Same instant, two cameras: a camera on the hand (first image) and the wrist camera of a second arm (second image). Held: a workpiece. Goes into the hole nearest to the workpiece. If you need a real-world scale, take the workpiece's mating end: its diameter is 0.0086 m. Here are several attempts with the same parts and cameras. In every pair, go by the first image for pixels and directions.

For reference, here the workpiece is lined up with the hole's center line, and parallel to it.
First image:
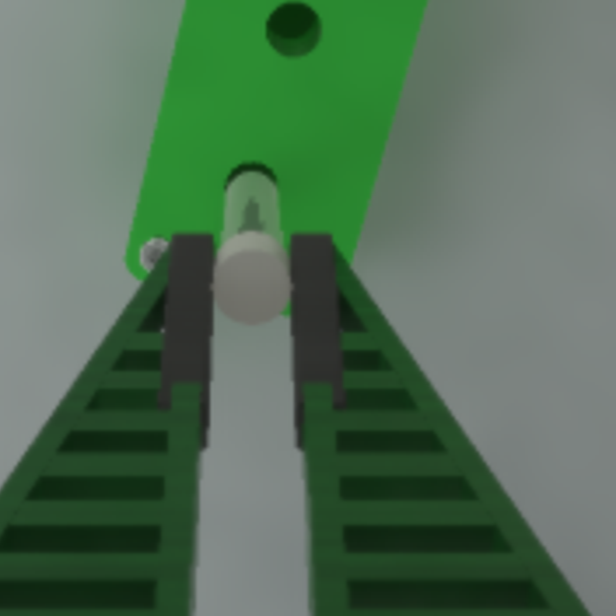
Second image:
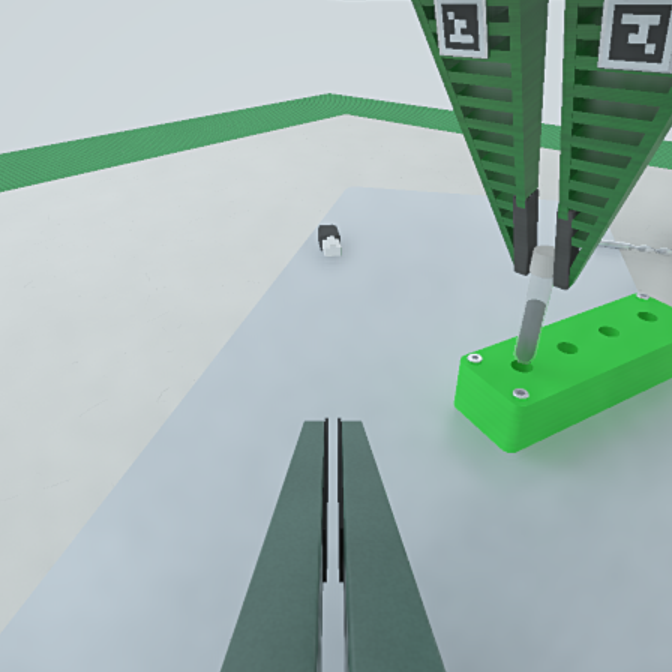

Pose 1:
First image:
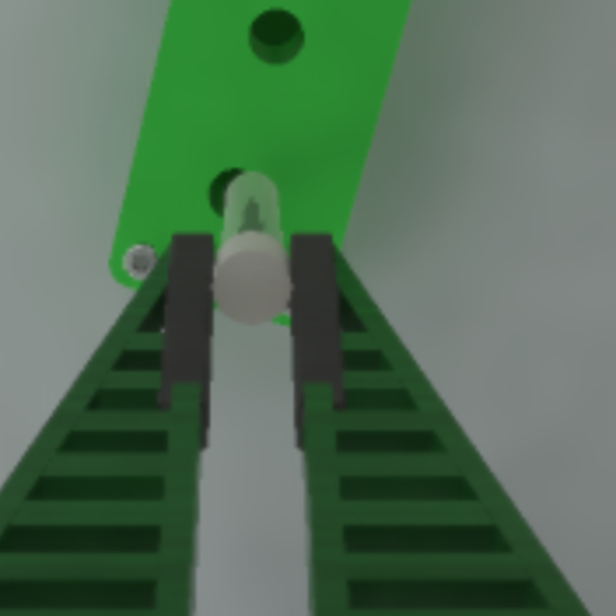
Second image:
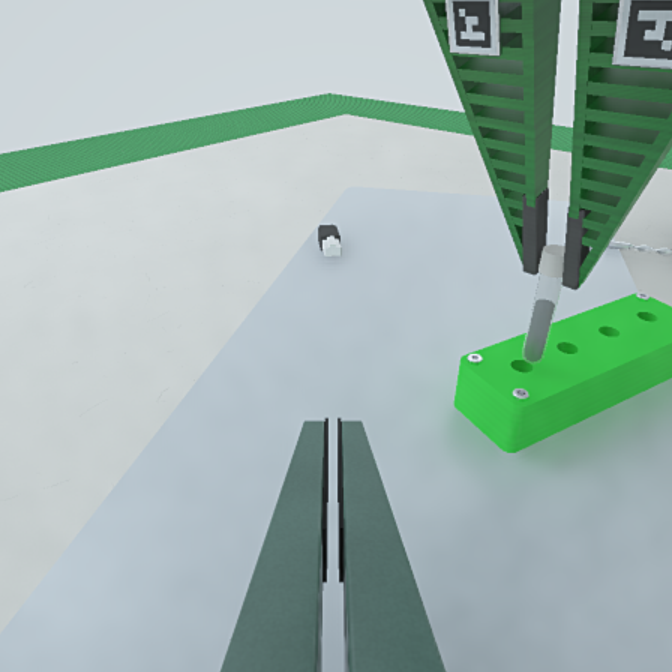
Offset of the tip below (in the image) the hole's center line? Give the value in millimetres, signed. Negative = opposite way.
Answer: -1
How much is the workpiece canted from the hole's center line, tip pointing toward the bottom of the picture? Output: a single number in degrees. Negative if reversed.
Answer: 0
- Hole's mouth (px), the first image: [235, 194]
